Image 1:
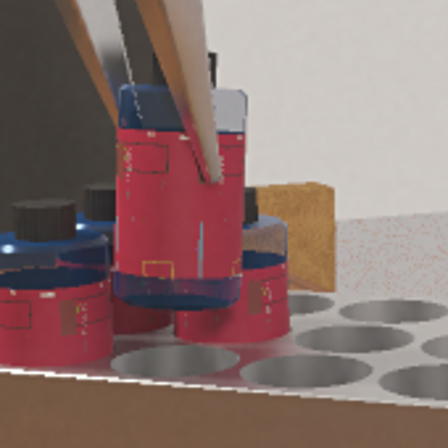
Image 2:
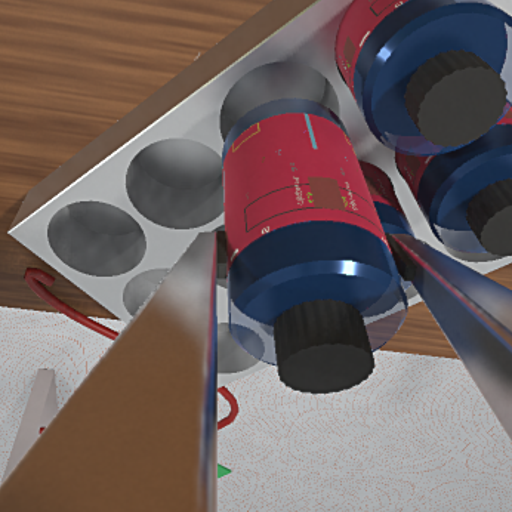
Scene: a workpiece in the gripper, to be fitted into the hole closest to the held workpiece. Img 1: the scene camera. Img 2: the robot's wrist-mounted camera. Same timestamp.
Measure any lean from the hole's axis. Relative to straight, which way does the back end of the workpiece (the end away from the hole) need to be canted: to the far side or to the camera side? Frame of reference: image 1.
Camera side

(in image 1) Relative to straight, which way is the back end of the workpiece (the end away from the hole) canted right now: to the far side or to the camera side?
Far side

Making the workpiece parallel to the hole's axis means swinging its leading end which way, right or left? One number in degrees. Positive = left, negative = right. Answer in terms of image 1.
-4

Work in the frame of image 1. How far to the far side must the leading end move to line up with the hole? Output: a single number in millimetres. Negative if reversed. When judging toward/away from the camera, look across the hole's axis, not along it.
-0.7

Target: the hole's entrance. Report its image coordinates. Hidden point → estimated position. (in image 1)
[175, 360]

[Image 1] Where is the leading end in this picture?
[176, 301]

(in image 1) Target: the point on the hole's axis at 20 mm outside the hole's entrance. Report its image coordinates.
[173, 304]

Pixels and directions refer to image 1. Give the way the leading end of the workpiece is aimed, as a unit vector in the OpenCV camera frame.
[-0.05, 0.99, 0.13]

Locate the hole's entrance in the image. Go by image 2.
[279, 121]

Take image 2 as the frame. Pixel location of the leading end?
[284, 152]

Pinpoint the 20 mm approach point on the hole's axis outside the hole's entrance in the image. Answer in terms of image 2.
[284, 147]

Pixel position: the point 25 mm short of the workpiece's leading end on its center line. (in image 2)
[293, 198]

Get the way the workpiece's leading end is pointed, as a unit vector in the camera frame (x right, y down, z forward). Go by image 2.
[0.00, -0.71, 0.70]

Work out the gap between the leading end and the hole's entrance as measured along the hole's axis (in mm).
20.9

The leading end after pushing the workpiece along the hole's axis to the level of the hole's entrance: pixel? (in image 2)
[278, 124]

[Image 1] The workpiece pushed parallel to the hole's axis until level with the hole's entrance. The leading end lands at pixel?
[179, 360]
